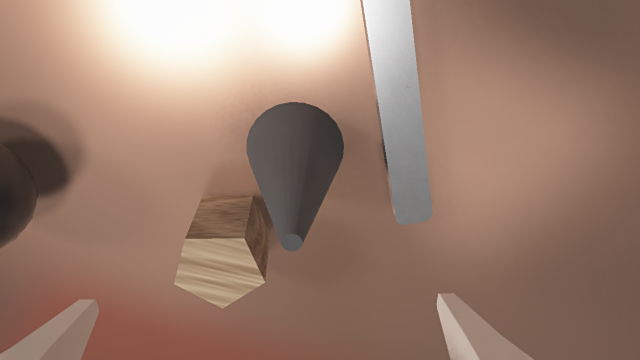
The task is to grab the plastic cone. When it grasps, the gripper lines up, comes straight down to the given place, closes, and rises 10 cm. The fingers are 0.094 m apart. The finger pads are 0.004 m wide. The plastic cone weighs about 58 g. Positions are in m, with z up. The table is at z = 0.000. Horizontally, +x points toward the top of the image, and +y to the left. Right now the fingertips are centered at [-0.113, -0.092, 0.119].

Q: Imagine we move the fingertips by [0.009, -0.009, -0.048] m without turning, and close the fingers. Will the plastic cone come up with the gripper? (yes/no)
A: no
